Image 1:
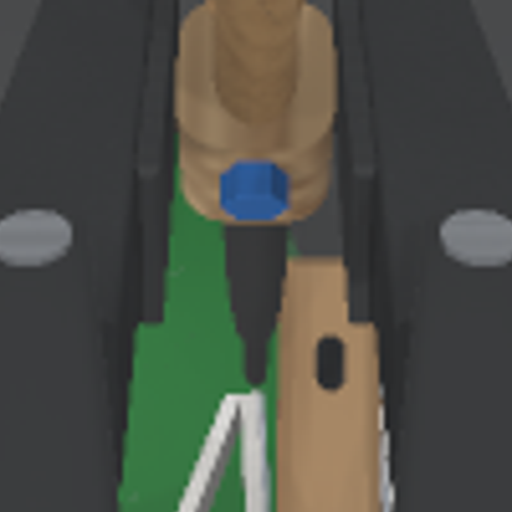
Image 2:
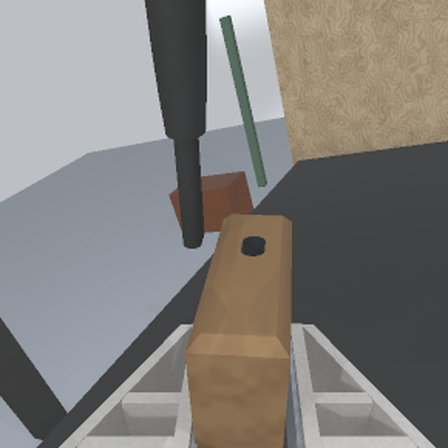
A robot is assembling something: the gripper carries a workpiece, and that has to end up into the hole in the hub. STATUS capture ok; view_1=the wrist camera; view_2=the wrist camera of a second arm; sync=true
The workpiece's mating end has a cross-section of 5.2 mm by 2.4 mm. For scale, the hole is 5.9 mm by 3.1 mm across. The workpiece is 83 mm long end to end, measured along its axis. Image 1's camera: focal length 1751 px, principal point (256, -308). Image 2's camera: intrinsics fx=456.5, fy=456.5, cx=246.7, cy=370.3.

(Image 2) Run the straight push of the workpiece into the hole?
Not yet. Move the workpiece 7.7 mm to the right and 0.6 mm toward the viewer. Then guide it straight in.
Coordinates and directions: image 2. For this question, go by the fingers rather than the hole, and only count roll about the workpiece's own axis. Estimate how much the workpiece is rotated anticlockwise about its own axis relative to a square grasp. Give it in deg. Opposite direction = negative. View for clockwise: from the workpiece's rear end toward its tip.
-1
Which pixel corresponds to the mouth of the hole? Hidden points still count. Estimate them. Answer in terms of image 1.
(330, 362)
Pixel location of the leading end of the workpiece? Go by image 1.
(255, 362)
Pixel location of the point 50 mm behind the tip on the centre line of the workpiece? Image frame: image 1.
(255, 132)
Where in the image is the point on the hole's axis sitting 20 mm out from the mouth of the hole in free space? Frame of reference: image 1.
(337, 283)
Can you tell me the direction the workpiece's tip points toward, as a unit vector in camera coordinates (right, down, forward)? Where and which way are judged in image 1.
[0.00, 0.66, 0.75]
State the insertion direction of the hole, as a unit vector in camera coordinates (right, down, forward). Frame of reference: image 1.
[0.00, 0.66, 0.75]
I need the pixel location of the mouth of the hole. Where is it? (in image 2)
(253, 245)
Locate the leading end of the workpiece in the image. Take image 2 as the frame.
(194, 240)
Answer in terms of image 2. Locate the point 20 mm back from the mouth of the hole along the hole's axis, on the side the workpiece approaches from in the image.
(255, 63)
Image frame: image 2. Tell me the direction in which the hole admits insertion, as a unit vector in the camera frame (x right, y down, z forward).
[0.00, 0.76, 0.65]
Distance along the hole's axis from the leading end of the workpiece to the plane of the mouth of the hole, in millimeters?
0.7 mm
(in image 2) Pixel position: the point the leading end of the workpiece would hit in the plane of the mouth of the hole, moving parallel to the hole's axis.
(194, 245)
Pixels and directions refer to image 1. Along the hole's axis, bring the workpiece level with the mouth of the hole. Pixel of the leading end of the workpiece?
(255, 364)
